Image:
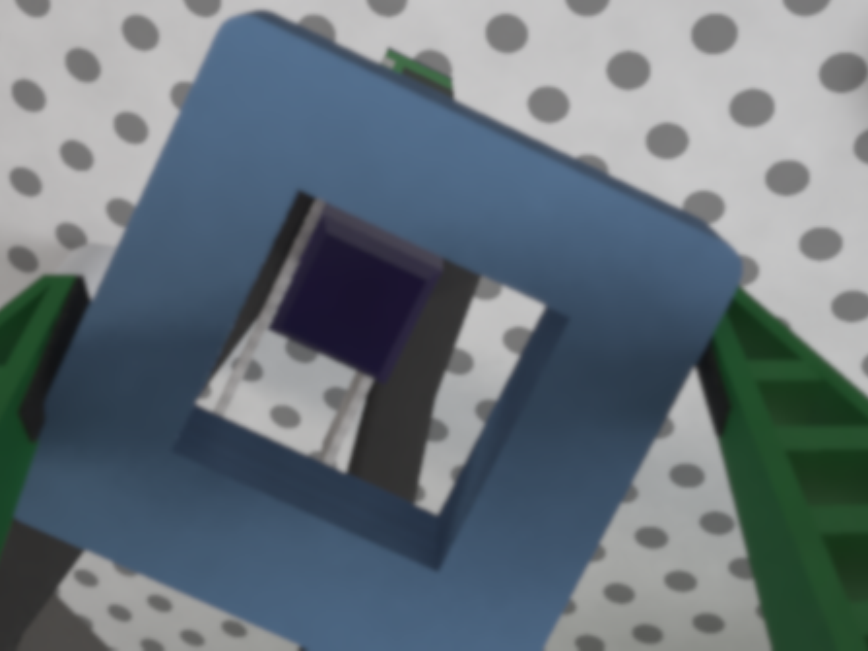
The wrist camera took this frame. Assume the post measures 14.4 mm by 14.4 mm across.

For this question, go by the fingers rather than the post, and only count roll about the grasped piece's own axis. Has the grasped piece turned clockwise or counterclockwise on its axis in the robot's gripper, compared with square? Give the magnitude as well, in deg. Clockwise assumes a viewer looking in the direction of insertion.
clockwise, 26 deg
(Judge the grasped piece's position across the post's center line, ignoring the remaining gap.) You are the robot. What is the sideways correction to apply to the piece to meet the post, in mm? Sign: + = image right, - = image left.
-3.0 mm
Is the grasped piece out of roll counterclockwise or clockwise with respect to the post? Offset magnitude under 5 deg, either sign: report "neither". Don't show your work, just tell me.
neither
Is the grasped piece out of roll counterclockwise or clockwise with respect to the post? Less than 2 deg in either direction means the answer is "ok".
ok
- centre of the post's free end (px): (353, 304)
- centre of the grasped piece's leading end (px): (375, 343)
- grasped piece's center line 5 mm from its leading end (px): (371, 367)
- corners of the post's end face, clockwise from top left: (327, 232), (426, 279), (379, 375), (280, 329)
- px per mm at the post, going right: 9.3
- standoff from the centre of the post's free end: 10.1 mm
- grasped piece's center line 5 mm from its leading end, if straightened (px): (371, 367)
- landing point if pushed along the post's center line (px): (381, 304)
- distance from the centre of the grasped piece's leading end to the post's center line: 3.1 mm
